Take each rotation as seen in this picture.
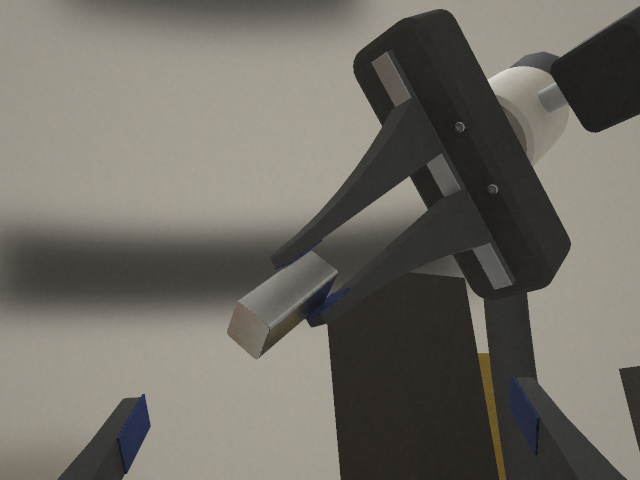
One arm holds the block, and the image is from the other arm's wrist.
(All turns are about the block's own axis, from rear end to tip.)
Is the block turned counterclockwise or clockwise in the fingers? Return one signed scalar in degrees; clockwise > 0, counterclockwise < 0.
-31.2
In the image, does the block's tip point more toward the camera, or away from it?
toward
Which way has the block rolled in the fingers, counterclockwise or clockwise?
counterclockwise
